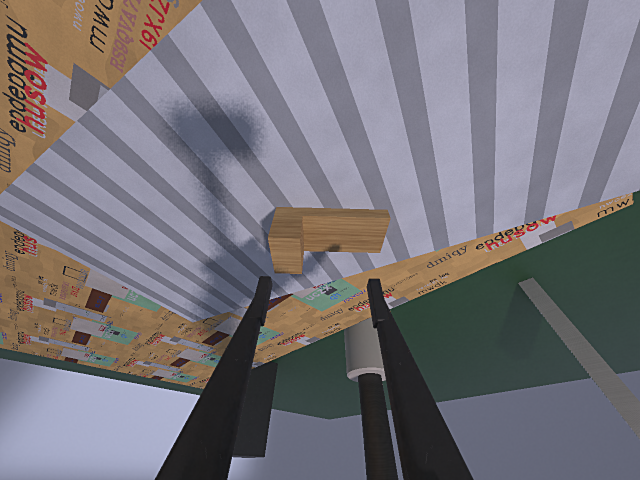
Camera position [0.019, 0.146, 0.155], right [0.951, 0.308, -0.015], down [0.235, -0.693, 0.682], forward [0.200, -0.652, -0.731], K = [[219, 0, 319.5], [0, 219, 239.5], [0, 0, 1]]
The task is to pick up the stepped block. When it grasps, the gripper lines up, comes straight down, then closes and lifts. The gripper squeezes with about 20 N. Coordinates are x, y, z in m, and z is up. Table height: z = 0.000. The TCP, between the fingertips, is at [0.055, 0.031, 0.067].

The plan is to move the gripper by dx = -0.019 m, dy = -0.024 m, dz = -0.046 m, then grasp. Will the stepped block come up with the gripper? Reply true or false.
true
